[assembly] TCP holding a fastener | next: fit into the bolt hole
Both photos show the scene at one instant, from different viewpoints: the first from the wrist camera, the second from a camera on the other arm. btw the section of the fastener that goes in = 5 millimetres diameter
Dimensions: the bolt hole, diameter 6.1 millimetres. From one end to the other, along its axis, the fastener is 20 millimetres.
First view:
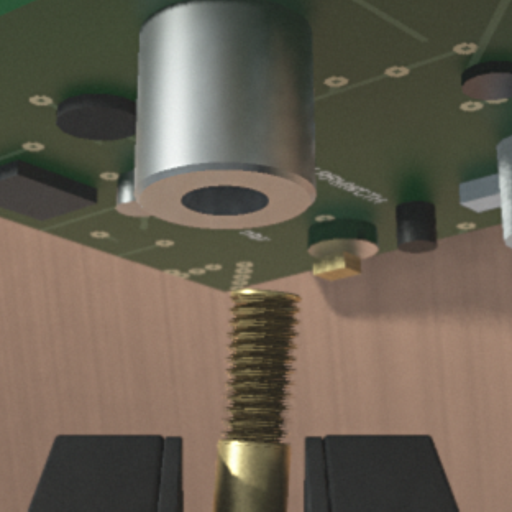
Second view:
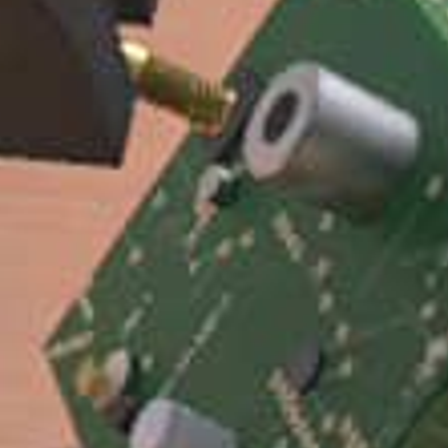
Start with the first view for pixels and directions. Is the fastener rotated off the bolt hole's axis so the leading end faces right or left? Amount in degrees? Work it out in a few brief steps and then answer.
Leading end at [266, 293]
10 mm back along its center line: [254, 448]
If it were straight, that would be at [267, 445]
The difference has a component of 12.6 px left
At about 15.45 px/mm, that's 12.6 / 15.45 = 0.8 mm
Its rear end leans asin(0.8 / 10) = 5° that way, so its leading end points right
Answer: right, 5 deg
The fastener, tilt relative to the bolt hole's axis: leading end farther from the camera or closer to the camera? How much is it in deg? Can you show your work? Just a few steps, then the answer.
If it were straight, the fastener would be seen about 74° from end-on
It's seen about 84° from end-on
Its rear end leans 84 - 74 = 10° farther from the camera, so its leading end points closer to the camera
Answer: closer, 10 deg
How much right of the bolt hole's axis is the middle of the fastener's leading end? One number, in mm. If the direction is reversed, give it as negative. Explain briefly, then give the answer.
Leading end at [266, 293], bolt hole at [225, 201]
Gap along the axis ≈ 6.5 mm
Pushed straight in, it lands at [265, 201]
Its miss has a component of 40.5 px right
Scale that way ≈ 14.46 px/mm
Offset = 40.5 / 14.46 = 2.8 mm
Answer: +2.8
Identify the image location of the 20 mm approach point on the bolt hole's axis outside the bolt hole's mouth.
[223, 502]
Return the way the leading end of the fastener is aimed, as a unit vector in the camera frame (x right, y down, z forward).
[0.08, -0.96, 0.28]
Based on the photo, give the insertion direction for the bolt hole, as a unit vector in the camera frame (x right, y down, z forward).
[0.00, -0.90, 0.44]
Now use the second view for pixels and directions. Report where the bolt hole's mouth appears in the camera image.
[279, 117]
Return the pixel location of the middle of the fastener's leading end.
[221, 113]
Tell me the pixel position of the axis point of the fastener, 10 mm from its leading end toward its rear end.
[132, 69]
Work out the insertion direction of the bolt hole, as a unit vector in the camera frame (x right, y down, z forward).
[0.84, 0.46, 0.29]
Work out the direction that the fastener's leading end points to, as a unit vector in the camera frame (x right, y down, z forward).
[0.89, 0.44, 0.10]
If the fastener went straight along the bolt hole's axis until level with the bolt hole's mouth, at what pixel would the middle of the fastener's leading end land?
[274, 141]
